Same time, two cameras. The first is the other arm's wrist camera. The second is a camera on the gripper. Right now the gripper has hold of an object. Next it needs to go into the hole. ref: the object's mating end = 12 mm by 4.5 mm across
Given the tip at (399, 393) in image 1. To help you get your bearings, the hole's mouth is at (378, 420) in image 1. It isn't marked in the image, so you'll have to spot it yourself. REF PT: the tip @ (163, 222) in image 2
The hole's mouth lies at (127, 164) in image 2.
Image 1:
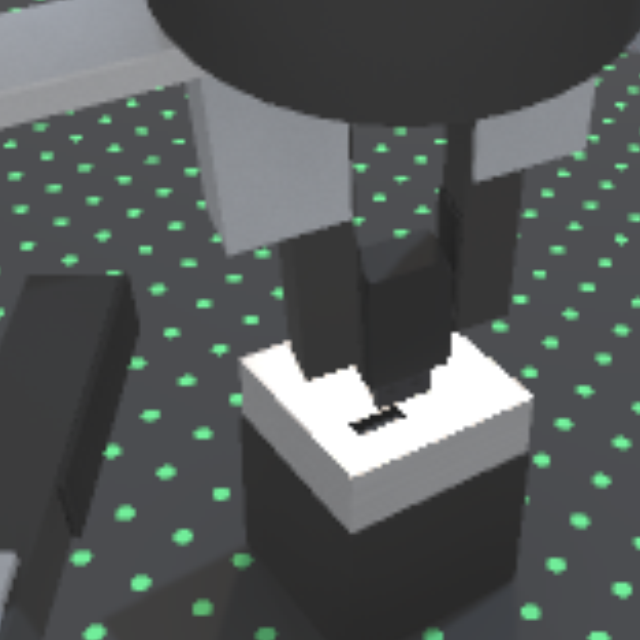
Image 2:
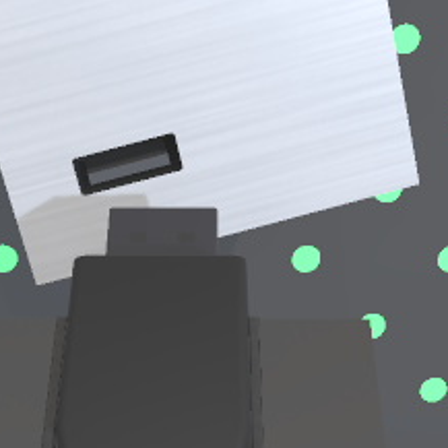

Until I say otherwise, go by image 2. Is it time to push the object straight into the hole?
No. Tilt the object's tail end 11° to the right and 12° toward the viewer, pivoting on its tip. Roll it 12° anticlockwise, as seen from its tail end. Move the object 0.002 m to the left and 0.004 m toward the viewer. Then slide it straight in.
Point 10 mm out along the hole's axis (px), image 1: (379, 383)
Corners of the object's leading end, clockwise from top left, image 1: (368, 394), (422, 376), (430, 392), (377, 411)
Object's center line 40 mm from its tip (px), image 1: (400, 268)
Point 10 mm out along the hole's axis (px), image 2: (135, 195)
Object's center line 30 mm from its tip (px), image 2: (156, 407)
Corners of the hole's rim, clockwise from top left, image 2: (71, 159), (174, 132), (183, 169), (82, 196)
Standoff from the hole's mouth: 0.009 m
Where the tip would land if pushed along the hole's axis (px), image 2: (155, 193)
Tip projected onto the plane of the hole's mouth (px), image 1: (398, 427)
